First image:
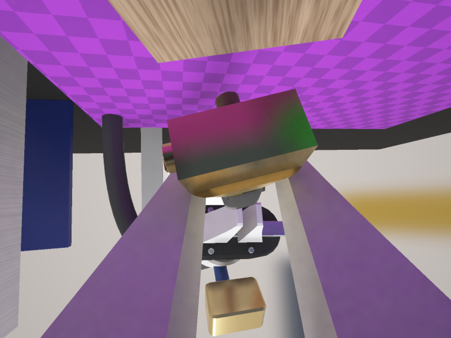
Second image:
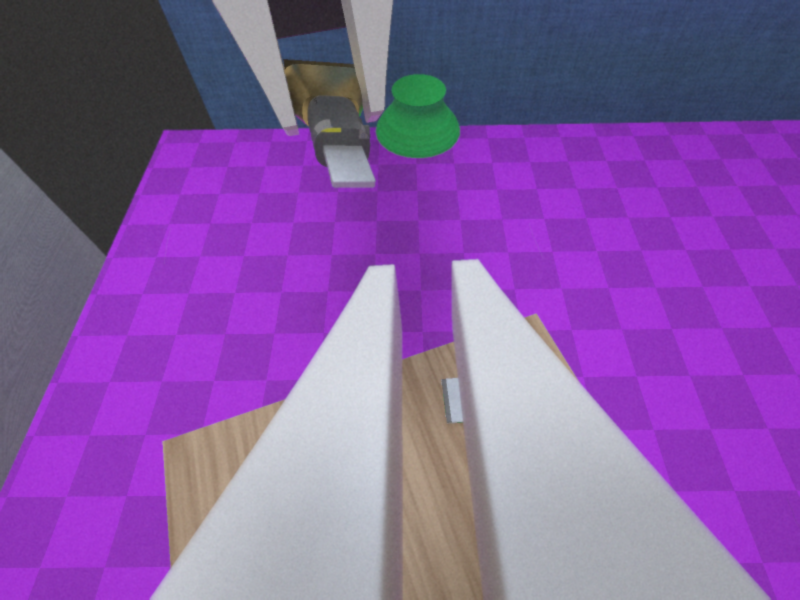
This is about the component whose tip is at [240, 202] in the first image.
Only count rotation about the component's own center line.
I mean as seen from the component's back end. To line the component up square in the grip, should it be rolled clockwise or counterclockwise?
clockwise
